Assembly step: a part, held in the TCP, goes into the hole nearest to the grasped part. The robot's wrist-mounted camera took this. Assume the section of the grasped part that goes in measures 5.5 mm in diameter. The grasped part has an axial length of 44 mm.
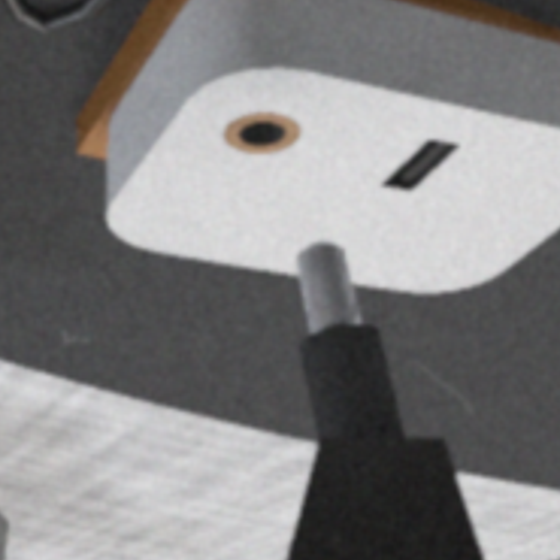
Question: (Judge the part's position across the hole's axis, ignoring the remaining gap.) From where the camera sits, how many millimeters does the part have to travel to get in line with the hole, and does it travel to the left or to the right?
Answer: 5.4 mm, to the left

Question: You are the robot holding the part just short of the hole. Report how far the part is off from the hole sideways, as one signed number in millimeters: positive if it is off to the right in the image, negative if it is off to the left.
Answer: +5.4 mm

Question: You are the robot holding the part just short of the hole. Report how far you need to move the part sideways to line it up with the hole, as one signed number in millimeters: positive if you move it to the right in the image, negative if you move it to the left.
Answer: -5.4 mm

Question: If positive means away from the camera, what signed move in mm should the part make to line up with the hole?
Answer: +2.0 mm

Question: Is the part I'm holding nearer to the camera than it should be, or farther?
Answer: It's nearer than it should be.

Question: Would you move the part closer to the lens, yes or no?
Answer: No

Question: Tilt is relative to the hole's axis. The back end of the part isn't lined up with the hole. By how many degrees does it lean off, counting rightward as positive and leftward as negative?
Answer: +7°

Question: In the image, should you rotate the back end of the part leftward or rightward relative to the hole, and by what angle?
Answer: Leftward, 7°
